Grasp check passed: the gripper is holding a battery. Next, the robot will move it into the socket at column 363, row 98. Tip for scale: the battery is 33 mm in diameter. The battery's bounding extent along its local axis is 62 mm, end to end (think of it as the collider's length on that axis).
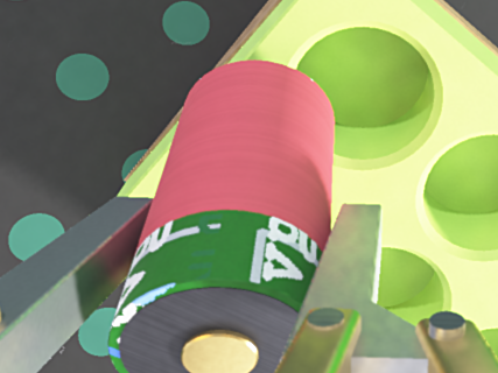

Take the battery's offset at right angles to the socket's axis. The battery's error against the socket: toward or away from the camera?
Away

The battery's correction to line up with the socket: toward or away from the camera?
Toward

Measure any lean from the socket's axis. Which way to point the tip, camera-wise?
Away from the camera.

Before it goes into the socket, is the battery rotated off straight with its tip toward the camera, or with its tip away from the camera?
It's rotated with its tip toward the camera.

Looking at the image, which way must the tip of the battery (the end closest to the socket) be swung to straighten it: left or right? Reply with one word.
right

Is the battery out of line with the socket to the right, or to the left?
left

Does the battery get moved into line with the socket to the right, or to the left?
right
